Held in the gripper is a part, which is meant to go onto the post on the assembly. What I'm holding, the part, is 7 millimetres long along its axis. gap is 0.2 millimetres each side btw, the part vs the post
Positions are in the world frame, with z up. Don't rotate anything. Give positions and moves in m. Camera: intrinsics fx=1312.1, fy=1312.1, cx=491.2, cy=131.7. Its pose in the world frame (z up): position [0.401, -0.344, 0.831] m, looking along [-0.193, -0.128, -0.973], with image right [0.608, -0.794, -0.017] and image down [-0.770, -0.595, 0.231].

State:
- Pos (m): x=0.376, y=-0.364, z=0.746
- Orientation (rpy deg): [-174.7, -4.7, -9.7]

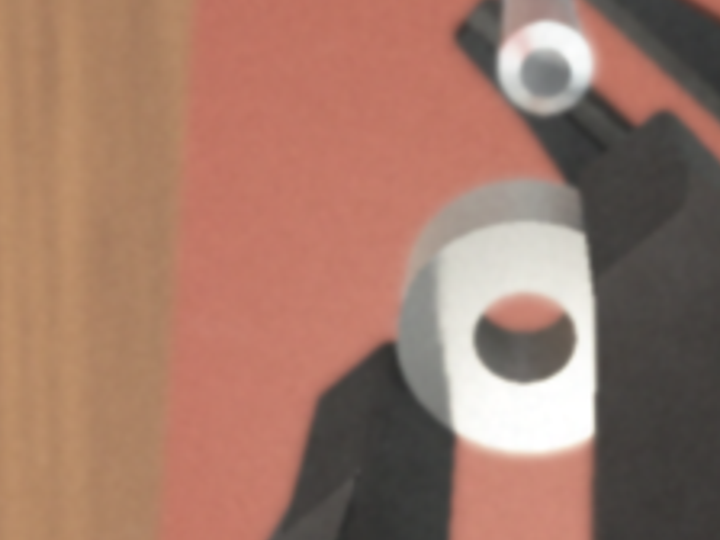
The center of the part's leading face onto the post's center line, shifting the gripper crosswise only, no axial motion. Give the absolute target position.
x=0.389, y=-0.356, z=0.746
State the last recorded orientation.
[-174.7, -4.7, -9.7]
